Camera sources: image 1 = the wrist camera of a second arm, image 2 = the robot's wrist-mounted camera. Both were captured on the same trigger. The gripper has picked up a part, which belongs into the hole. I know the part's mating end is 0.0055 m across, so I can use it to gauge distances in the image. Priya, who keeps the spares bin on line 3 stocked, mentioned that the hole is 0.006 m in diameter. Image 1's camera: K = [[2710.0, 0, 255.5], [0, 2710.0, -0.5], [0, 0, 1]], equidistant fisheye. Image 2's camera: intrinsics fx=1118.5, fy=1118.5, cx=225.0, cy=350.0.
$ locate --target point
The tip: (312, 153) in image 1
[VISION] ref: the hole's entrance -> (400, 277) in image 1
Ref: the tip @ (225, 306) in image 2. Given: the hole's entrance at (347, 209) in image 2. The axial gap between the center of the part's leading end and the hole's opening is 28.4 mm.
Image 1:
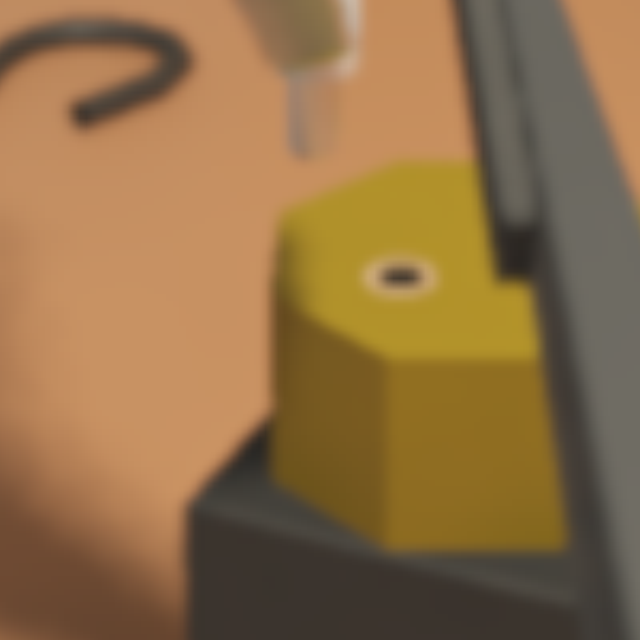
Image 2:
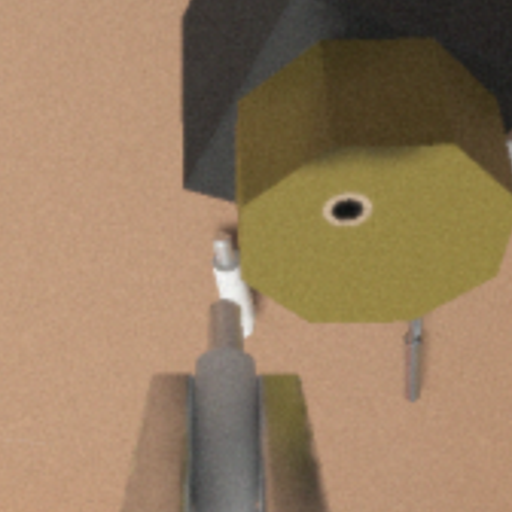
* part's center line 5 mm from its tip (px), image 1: (312, 112)
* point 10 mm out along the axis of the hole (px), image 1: (400, 204)
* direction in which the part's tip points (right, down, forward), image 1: [0.00, 0.91, 0.43]
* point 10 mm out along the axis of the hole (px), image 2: (352, 252)
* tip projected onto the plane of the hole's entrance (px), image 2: (221, 175)
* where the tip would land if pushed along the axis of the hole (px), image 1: (315, 373)
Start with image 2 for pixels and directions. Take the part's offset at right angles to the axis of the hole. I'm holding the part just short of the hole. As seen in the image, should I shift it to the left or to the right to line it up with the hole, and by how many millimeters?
To the right, 21.7 mm
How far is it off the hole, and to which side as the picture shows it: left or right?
21.7 mm to the left
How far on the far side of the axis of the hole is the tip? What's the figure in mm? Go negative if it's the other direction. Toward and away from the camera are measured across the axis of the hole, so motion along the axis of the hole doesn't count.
-11.7
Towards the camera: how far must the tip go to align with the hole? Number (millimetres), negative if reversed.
-11.7
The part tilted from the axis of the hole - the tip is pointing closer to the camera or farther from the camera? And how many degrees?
1.4° closer
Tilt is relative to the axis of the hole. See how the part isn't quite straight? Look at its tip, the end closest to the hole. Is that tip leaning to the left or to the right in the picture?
Right
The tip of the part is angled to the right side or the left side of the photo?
It is angled to the right side.
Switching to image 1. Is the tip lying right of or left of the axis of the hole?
left
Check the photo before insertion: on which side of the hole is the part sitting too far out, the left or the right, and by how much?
The left, 10.1 mm
